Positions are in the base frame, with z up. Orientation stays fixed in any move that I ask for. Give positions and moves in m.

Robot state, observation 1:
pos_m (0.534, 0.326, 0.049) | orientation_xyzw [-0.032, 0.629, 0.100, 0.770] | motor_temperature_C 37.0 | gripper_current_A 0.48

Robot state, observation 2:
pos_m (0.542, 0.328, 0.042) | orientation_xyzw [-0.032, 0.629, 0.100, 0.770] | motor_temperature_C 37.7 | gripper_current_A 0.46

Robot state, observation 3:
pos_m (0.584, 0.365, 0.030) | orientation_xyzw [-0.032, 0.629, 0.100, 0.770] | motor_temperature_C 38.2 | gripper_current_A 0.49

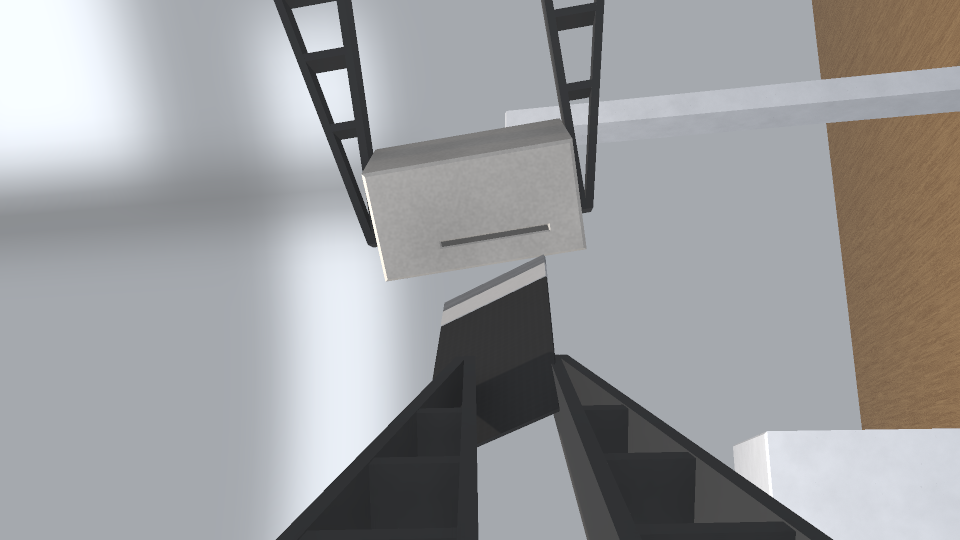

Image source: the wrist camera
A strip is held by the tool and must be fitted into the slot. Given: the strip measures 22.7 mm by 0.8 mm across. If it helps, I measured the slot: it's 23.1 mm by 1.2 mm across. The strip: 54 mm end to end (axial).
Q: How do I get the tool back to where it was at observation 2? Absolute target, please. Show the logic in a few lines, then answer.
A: Now at (0.584, 0.365, 0.030)
Move by (-0.042, -0.037, 0.012)
x: 0.584 - 0.042 = 0.542
y: 0.365 - 0.037 = 0.328
z: 0.030 + 0.012 = 0.042
Answer: (0.542, 0.328, 0.042)
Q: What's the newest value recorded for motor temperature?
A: 38.2 C
